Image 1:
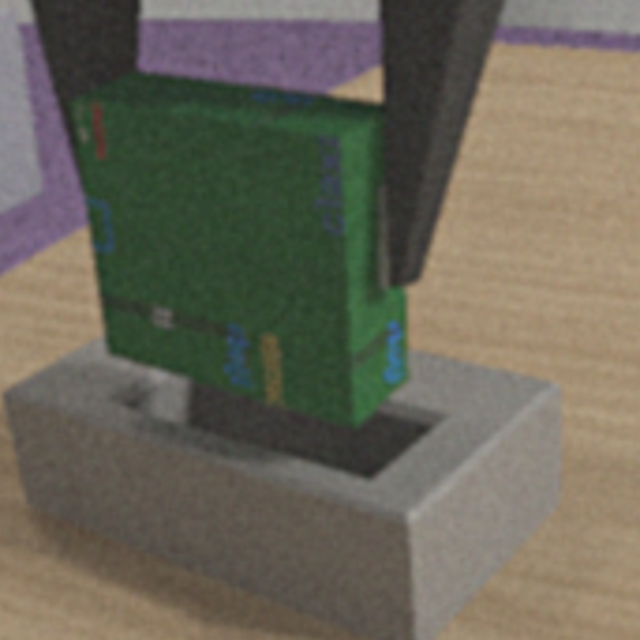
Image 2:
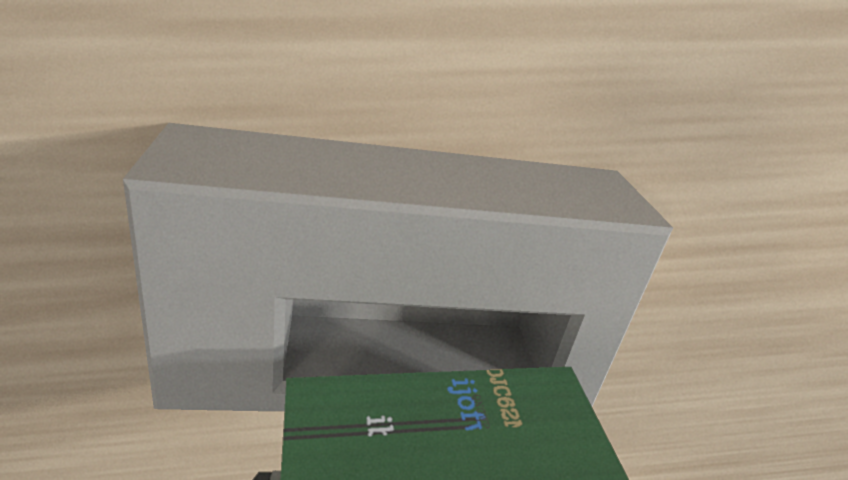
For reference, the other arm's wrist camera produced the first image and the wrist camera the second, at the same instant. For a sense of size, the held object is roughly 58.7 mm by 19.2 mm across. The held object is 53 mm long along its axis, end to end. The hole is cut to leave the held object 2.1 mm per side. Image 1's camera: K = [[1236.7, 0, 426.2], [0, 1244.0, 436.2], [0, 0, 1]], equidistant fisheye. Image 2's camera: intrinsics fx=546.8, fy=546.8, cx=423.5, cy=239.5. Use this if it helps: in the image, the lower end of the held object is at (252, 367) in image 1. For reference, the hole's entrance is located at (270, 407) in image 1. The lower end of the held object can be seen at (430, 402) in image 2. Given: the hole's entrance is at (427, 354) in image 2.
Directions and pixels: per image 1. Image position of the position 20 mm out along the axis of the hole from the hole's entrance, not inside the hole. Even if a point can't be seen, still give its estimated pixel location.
(260, 314)

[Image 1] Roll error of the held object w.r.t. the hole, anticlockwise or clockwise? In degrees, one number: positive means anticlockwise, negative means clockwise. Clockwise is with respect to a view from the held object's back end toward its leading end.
2.7

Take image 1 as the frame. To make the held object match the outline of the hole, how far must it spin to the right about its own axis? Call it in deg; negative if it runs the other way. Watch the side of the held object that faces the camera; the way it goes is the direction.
-2.7

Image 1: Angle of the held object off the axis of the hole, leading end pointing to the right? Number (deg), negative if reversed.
-1.1

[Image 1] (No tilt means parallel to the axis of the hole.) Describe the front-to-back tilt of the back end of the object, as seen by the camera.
Leaning toward the camera

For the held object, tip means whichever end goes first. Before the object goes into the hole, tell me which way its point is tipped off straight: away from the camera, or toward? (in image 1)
Away

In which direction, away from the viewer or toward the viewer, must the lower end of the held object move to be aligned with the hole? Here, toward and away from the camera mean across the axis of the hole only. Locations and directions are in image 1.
away

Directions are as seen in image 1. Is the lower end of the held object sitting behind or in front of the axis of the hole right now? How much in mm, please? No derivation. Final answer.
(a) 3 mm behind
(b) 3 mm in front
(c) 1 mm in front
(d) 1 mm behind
b

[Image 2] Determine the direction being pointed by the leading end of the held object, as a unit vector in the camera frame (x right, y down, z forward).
[-0.16, -0.55, 0.82]

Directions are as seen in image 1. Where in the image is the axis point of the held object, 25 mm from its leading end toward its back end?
(241, 248)

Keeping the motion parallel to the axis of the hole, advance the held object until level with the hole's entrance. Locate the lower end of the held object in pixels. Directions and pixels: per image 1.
(258, 415)

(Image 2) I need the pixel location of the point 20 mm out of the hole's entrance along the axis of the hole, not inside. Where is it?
(439, 427)

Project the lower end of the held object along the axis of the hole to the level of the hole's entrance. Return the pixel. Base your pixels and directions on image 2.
(424, 367)

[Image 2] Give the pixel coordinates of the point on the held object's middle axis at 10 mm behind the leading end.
(439, 443)

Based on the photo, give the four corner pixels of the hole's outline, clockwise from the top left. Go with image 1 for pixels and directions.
(118, 398), (191, 353), (436, 417), (367, 473)

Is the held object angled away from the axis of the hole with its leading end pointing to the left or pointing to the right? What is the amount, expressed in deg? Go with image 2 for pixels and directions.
2.5 deg left

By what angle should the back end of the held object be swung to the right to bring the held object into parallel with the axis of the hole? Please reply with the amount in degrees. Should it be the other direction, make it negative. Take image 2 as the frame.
-2.5

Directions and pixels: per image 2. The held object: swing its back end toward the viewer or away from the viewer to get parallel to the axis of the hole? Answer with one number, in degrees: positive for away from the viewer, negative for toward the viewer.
-2.6

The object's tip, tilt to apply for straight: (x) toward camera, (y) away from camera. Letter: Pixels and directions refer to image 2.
y
